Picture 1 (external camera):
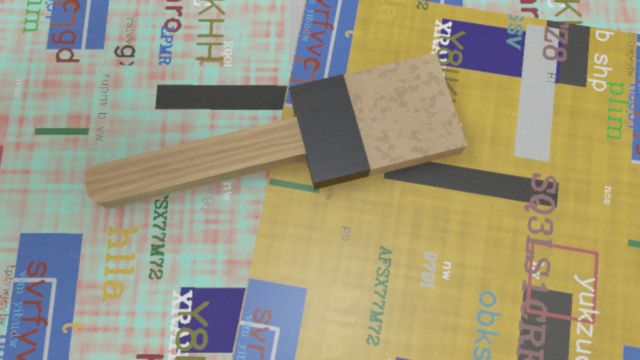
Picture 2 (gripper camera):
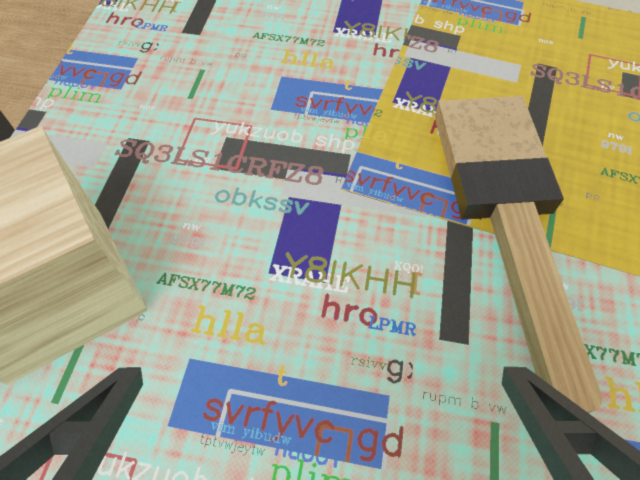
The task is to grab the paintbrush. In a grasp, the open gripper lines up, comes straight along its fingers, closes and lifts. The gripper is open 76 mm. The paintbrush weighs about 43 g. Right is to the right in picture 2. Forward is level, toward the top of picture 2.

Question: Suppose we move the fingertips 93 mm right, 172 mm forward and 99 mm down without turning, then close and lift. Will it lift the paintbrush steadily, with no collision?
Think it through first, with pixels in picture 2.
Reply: Open fingertips: [420, 116] and [558, 116]
Their height above the table: 7 mm
Way in: clear.
The fingers overlap it by 10 mm from their tips.
Width at the pads: 46 mm
Once gripped, the pads press on it head-on.
Weight: about 43 g
Center of mass: [509, 204]
The pads can hold that.
Answer: Yes

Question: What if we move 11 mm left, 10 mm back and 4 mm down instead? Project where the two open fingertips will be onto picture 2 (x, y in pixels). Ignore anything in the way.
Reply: [89, 427] and [453, 427]

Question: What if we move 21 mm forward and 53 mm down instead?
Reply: [204, 357] and [439, 356]
